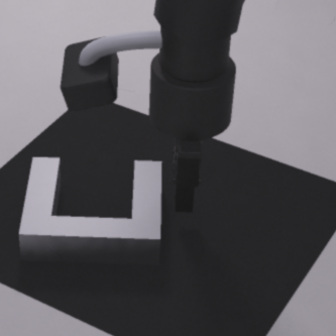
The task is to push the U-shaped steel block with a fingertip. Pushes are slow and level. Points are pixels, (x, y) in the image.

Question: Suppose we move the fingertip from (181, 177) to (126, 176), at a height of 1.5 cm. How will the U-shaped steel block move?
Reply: It slides, and turns counterclockwise by about 20° (seen from above).
